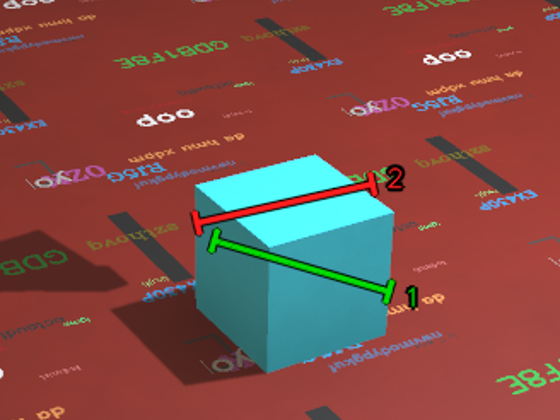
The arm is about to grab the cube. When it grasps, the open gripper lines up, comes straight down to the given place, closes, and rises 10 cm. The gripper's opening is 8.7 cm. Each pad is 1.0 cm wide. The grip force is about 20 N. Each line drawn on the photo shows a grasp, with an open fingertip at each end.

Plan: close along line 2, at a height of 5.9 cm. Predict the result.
It's held firmly, and lifts cleanly.
